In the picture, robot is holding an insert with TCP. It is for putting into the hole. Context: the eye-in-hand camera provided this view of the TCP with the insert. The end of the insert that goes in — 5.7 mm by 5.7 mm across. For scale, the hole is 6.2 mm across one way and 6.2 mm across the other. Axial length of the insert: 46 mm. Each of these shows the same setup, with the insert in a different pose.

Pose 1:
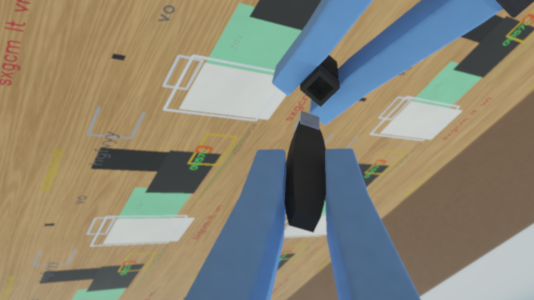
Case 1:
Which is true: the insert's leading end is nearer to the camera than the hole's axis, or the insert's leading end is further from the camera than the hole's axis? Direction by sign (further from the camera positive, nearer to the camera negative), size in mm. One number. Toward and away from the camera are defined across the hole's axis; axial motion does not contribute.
5
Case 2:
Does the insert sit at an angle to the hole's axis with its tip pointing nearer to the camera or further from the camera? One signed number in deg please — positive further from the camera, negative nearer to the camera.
0
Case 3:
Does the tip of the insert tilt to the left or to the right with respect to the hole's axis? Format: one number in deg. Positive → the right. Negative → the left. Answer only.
0
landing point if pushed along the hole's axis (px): [306, 102]
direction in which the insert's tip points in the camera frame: [-0.01, -0.52, 0.85]

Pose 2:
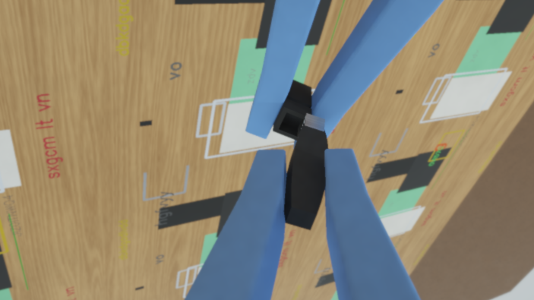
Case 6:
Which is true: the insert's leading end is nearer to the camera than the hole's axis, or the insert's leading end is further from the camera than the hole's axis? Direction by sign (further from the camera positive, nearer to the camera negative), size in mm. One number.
-1
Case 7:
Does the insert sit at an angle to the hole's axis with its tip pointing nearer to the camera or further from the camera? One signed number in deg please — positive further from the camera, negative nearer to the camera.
2
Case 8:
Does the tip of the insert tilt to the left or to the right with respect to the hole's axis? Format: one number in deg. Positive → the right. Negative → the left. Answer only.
3
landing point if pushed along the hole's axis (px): [312, 123]
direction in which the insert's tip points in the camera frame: [0.05, -0.49, 0.87]

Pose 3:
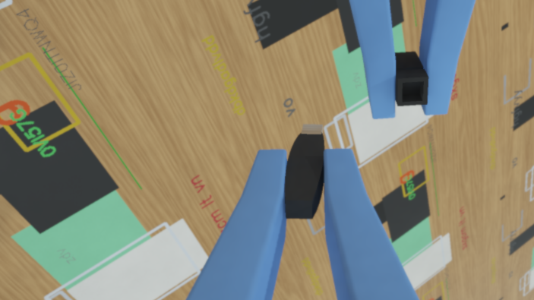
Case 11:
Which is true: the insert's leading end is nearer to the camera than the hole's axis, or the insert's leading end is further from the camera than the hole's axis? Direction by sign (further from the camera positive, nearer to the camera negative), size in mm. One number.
5
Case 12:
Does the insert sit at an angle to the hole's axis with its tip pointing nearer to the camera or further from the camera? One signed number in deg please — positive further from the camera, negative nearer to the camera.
8
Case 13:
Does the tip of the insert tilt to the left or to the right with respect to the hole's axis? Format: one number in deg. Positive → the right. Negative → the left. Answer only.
2
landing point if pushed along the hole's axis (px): [313, 127]
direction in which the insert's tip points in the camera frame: [0.06, -0.39, 0.92]

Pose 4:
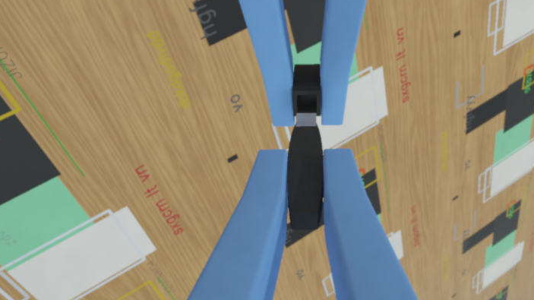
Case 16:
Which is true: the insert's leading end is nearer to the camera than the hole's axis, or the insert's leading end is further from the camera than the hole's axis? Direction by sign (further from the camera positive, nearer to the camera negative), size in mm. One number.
0
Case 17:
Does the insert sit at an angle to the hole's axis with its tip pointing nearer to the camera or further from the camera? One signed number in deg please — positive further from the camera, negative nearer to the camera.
0
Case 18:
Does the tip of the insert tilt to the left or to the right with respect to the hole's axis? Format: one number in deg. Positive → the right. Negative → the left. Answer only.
0
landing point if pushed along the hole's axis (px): [306, 103]
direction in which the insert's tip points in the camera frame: [-0.01, -0.52, 0.85]

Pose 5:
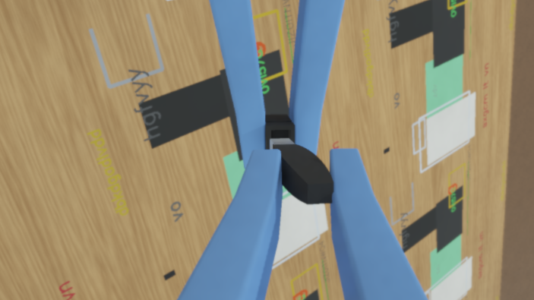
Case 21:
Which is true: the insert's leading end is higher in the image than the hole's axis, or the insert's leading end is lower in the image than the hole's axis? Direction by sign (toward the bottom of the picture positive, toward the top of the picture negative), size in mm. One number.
1
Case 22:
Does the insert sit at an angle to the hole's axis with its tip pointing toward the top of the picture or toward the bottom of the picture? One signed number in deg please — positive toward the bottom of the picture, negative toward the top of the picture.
0
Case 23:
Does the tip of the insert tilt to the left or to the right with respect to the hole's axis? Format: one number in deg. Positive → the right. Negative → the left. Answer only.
-5
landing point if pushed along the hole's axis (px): [276, 142]
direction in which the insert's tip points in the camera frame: [-0.26, -0.22, 0.94]

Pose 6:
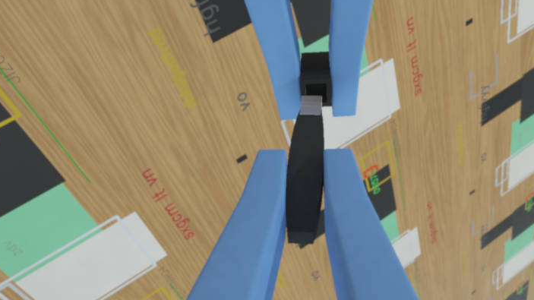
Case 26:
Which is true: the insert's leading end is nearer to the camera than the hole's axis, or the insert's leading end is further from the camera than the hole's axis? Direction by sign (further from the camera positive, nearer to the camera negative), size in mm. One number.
1
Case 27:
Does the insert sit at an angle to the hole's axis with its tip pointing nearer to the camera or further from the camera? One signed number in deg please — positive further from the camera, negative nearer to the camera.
-15
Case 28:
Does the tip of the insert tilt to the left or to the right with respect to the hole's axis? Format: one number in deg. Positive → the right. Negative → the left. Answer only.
3
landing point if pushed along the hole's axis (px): [312, 97]
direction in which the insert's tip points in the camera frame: [0.05, -0.72, 0.69]

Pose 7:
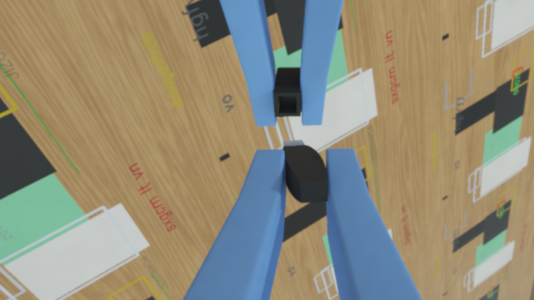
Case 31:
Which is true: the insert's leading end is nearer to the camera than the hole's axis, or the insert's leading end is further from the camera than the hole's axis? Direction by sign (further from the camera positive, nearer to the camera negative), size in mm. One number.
4
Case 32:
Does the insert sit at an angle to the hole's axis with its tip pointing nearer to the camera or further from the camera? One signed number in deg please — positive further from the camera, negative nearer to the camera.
20
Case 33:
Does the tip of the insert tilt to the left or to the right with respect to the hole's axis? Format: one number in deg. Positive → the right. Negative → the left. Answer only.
-6
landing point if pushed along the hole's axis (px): [294, 115]
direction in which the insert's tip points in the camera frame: [-0.15, -0.20, 0.97]

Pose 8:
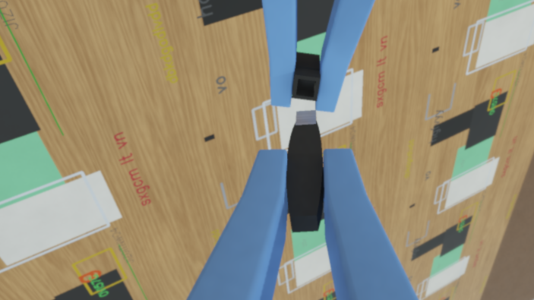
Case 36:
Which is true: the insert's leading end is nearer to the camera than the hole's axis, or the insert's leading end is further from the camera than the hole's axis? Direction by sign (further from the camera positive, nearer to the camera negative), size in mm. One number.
-3
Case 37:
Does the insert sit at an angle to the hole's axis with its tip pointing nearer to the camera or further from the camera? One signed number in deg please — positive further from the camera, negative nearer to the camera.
-2
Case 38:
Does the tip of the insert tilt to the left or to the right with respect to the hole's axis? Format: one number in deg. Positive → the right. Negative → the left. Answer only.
0
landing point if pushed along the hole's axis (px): [307, 79]
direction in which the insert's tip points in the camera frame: [0.00, -0.55, 0.84]
